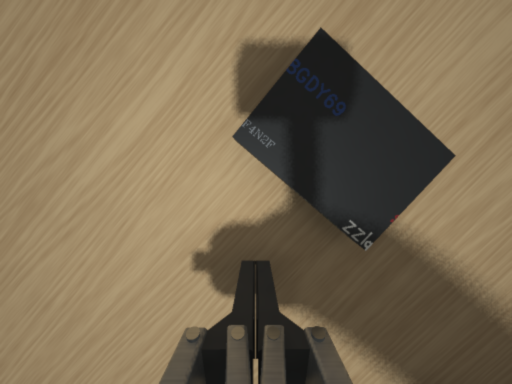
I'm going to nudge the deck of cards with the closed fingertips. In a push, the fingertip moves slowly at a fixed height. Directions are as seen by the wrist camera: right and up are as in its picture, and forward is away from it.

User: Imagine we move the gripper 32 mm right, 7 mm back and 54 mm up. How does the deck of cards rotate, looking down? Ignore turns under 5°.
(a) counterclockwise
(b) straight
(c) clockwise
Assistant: b

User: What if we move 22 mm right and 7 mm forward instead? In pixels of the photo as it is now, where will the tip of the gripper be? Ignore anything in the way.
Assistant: (293, 273)
